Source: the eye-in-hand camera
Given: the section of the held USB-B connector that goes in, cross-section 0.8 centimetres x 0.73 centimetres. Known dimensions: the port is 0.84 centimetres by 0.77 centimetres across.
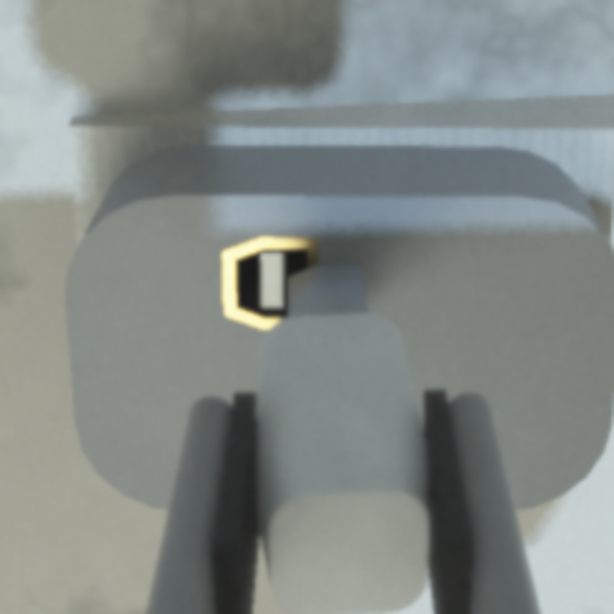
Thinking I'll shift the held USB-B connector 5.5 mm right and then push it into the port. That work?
Not yet. That move goes the wrong way. Swing the held USB-B connector's back end 3.4° left, pivoting on its tip. Move the held USB-B connector 5.5 mm left. Then guide it straight in.
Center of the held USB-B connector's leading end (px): (324, 299)
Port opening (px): (271, 283)
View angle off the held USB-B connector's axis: 30.6°
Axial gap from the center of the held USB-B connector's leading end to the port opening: 2.5 mm
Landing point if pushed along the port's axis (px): (324, 286)
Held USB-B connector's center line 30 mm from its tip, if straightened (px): (320, 529)
